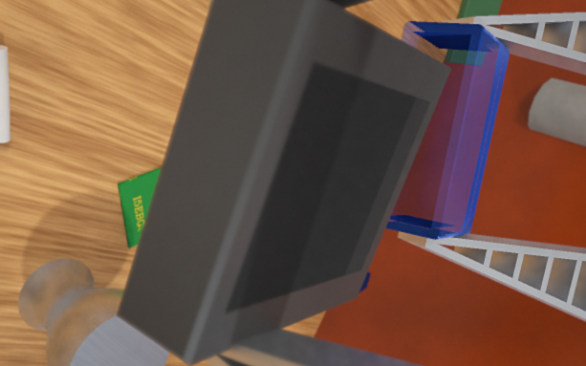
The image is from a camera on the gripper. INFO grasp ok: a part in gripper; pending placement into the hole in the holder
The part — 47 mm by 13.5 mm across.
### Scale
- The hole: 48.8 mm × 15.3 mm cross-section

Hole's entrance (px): (421, 129)
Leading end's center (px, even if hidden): (372, 175)
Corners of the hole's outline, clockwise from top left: (412, 31), (471, 34), (431, 228), (375, 216)
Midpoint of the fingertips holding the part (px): (237, 175)
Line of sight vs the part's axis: 21°
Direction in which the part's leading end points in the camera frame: [0.53, -0.06, 0.84]
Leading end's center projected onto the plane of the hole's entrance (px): (441, 181)
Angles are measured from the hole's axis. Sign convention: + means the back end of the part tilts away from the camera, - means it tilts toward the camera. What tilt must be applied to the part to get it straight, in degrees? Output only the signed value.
+2
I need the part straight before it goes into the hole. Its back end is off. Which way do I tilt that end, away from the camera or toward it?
Away from the camera.
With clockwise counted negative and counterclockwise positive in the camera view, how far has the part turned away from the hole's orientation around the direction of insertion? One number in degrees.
-12°
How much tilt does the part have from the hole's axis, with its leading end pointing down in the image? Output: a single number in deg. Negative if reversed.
-1
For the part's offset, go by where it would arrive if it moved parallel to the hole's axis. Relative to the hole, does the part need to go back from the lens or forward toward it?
Back from the lens, 8.2 mm.
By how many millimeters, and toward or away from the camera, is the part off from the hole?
8.2 mm toward the camera.
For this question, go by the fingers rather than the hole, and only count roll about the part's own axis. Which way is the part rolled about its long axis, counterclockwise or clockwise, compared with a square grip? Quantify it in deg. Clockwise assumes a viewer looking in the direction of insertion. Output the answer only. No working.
Clockwise, 22°
